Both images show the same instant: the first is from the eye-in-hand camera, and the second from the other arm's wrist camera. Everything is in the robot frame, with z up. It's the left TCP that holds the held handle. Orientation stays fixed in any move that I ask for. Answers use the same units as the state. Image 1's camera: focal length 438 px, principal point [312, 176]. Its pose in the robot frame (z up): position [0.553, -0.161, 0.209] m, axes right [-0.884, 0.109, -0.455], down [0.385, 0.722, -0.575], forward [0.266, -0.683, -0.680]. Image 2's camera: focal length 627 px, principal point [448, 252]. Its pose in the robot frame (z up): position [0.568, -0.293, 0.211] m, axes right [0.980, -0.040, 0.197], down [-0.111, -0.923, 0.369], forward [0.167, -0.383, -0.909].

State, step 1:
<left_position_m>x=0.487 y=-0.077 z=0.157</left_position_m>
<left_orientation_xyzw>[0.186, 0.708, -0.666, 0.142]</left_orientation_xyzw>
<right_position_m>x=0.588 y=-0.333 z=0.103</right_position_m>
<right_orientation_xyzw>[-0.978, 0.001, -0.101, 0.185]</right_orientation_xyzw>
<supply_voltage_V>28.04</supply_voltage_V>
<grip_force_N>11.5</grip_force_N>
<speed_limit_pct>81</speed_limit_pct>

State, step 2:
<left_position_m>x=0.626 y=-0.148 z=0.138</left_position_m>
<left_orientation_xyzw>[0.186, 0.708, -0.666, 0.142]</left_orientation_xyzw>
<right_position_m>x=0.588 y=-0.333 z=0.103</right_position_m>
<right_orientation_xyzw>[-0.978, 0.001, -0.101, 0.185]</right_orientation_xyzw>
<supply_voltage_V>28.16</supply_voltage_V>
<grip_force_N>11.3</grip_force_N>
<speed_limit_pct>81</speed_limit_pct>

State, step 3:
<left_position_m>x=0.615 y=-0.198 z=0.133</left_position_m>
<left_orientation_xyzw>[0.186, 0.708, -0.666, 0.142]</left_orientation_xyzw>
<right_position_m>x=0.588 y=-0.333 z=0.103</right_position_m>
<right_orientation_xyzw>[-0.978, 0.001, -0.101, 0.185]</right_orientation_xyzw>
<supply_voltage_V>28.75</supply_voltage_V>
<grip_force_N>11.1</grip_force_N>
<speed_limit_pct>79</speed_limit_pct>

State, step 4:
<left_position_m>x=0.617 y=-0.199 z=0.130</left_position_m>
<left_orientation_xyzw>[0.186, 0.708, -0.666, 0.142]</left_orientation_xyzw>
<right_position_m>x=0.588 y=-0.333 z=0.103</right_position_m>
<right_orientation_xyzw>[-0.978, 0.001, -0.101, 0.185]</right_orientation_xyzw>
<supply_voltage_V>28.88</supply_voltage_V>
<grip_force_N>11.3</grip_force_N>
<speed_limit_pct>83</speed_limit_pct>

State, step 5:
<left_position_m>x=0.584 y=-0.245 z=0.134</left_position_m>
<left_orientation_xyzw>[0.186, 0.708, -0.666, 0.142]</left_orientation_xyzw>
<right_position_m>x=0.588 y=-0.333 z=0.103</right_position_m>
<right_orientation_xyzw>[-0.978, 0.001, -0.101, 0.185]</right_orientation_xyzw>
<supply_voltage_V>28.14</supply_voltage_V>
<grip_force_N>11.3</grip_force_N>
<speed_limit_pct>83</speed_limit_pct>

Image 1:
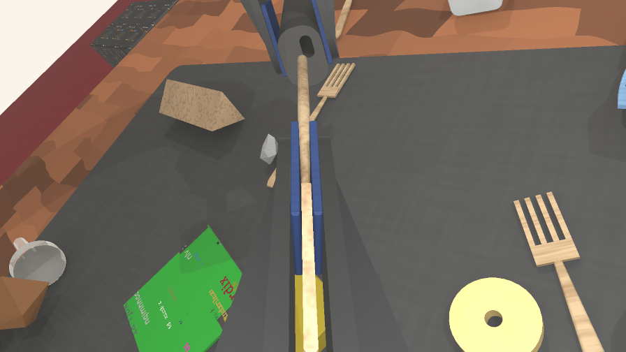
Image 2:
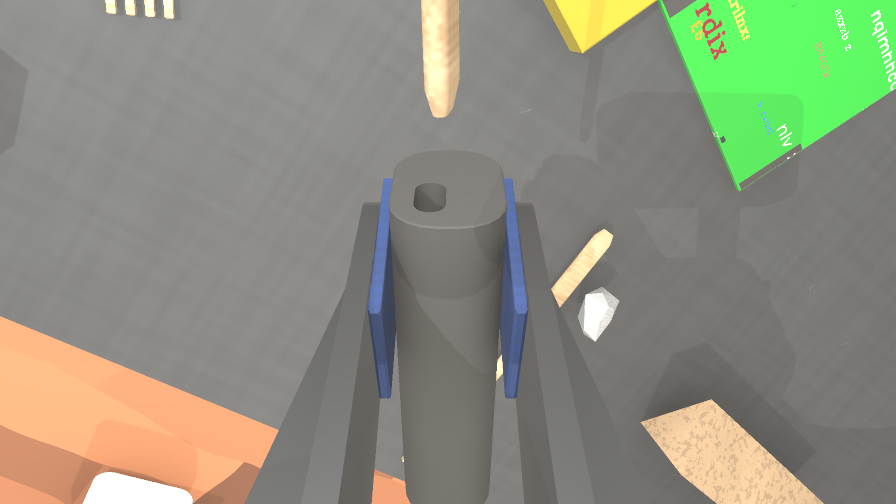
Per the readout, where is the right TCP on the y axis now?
-0.333 m
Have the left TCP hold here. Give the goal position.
x=0.584 y=-0.245 z=0.134
